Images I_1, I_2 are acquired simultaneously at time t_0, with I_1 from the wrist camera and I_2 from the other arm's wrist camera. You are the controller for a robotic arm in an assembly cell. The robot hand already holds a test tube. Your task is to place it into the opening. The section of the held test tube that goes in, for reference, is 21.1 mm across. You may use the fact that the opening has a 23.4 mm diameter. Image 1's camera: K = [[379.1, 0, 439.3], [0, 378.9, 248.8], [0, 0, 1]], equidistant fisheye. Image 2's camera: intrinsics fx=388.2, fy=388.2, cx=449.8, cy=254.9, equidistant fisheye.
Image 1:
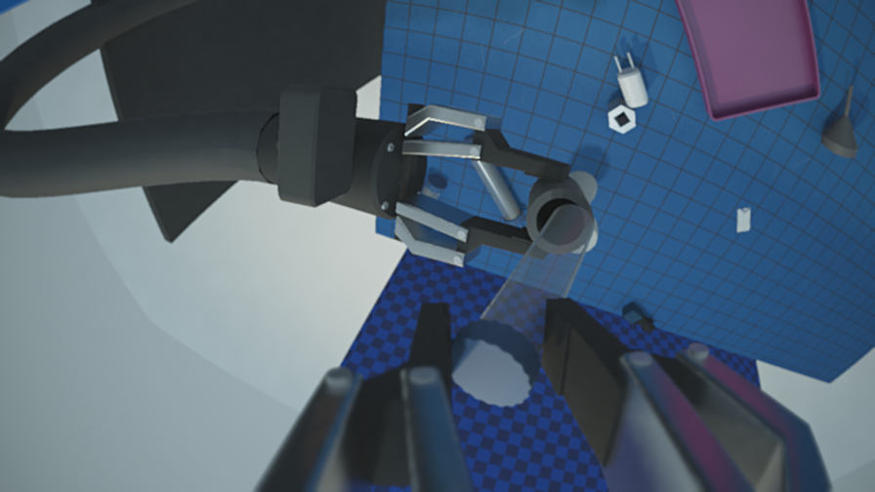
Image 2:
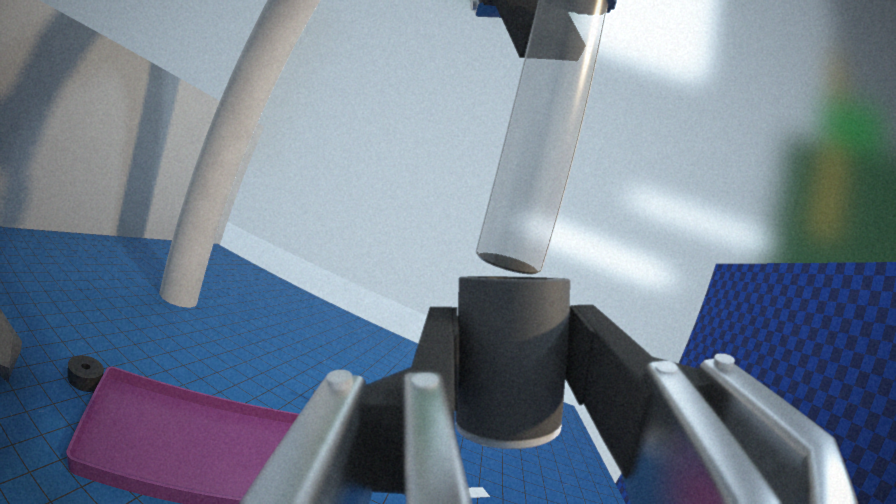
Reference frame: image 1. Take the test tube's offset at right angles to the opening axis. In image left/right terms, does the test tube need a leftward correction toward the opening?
Yes

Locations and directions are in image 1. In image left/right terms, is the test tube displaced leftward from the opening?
No

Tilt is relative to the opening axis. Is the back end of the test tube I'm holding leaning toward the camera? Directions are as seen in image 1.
No.

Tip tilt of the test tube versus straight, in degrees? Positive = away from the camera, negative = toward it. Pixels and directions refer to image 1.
-5°

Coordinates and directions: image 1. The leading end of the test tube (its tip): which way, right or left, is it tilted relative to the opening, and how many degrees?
Right, 19°
